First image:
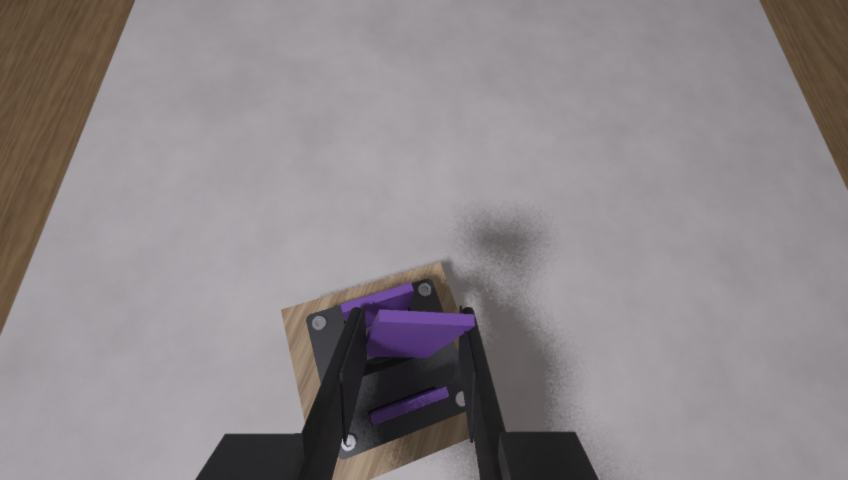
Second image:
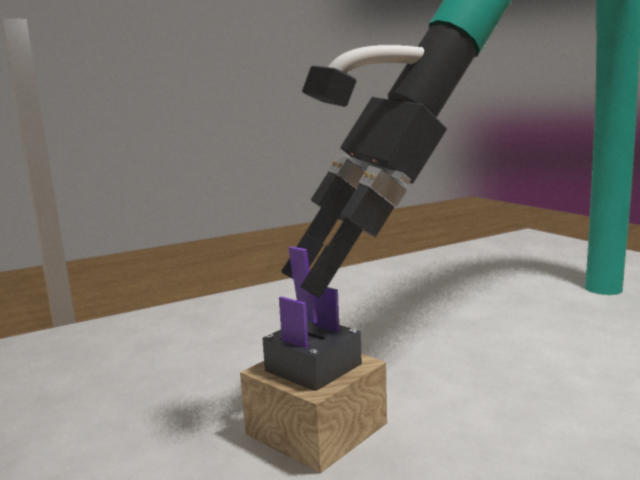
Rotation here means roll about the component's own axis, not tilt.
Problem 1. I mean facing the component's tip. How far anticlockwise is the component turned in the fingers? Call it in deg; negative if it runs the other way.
0

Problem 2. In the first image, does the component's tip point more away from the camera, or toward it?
Away

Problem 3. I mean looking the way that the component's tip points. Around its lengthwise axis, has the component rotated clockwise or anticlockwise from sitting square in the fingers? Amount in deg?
0°

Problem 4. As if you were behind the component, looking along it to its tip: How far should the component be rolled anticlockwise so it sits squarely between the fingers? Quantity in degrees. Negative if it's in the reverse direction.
0
